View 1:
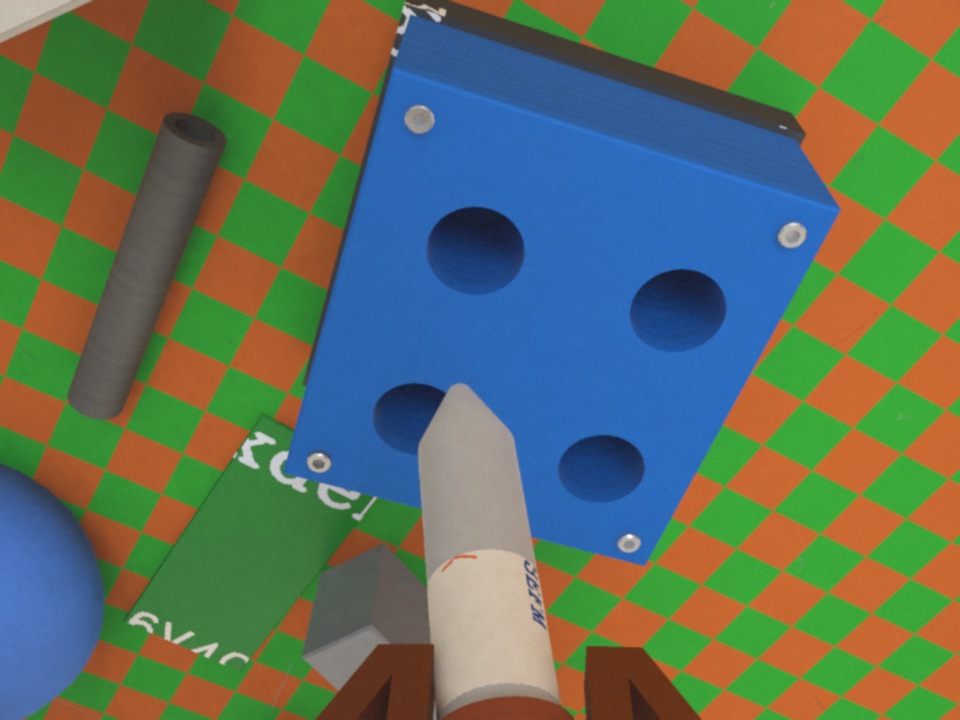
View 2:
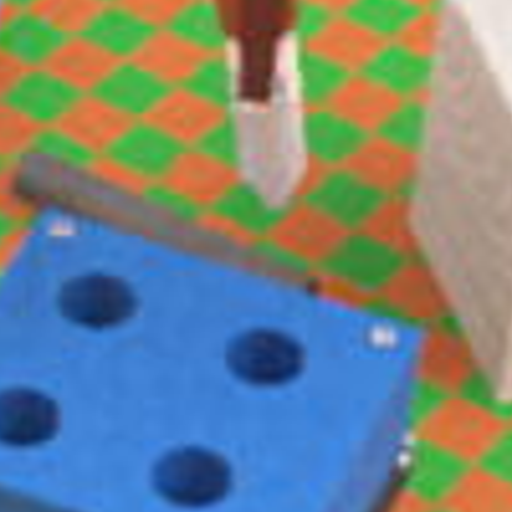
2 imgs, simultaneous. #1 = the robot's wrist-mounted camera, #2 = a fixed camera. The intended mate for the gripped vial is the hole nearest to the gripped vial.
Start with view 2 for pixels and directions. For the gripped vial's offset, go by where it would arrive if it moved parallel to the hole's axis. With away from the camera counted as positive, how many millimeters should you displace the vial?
-0.9 mm

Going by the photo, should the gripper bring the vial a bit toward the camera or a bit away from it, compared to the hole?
A bit toward the camera, 0.9 mm.

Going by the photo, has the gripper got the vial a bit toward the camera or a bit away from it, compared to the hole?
A bit away from the camera, 0.9 mm.

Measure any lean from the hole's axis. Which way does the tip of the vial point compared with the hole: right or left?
Right

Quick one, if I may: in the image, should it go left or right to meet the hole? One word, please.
right

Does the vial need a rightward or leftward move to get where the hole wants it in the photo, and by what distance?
Rightward, 0.7 mm

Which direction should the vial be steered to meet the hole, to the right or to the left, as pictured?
It should be steered to the right.

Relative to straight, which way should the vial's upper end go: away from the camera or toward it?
Its upper end should go away from the camera.

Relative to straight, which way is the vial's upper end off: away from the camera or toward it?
Its upper end is off toward the camera.
